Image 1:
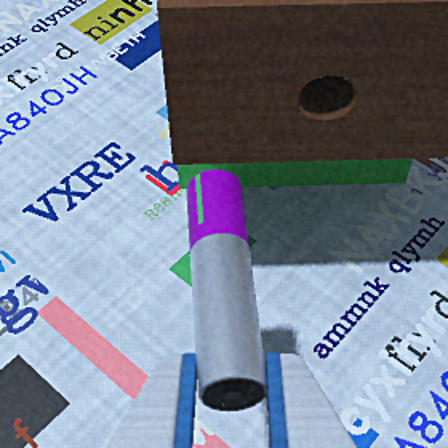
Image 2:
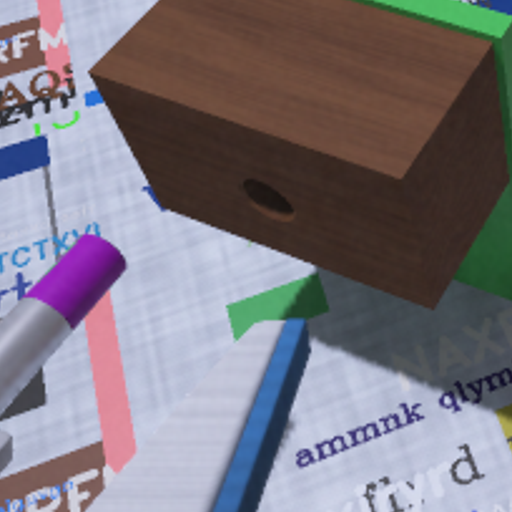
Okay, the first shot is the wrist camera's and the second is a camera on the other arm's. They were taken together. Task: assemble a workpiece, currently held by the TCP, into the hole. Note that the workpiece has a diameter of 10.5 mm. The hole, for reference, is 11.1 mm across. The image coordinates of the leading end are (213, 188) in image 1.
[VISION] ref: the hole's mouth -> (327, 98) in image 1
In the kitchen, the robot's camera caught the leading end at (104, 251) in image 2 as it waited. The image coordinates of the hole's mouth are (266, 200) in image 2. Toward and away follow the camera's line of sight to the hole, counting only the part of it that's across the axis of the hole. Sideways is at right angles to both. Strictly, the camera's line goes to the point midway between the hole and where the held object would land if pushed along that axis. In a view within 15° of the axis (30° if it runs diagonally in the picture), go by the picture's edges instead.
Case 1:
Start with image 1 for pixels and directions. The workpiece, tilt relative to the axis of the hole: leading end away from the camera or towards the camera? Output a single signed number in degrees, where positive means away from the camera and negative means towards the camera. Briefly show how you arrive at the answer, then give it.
If it were straight, the workpiece would be seen about 51° from end-on
It's seen about 45° from end-on
Its tail end leans 51 - 45 = 6° towards the camera, so its leading end points away from the camera
Final answer: 6
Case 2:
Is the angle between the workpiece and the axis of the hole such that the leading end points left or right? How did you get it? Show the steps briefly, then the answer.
Leading end at (213, 188)
30 mm back along its center line: (226, 318)
If it were straight, that would be at (217, 329)
The difference has a component of 11.0 px right
At about 6.09 px/mm, that's 11.0 / 6.09 = 1.8 mm
Its tail end leans asin(1.8 / 30) = 3° that way, so its leading end points left
Final answer: left
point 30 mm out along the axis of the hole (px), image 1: (345, 216)
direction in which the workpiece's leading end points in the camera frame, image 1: [-0.08, -0.74, 0.67]
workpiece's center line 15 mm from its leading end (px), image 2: (50, 312)
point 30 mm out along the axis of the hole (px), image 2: (170, 326)
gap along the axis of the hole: 20.8 mm
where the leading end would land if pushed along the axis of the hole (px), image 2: (171, 172)
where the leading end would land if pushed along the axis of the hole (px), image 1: (211, 109)
